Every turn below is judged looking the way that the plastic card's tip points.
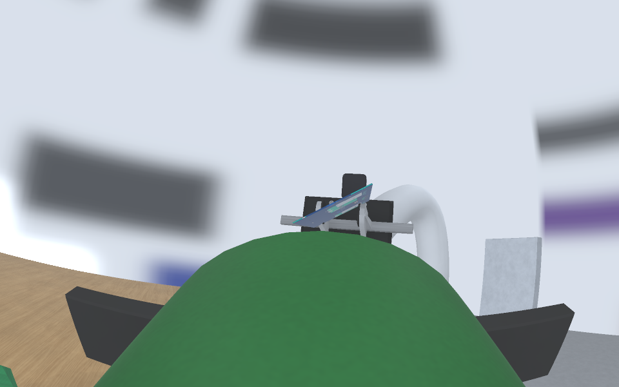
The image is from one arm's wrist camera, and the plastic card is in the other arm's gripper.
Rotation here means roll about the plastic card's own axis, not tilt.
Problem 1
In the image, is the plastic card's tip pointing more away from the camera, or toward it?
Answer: toward

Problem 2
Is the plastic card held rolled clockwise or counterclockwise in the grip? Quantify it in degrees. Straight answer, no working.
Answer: clockwise, 30°
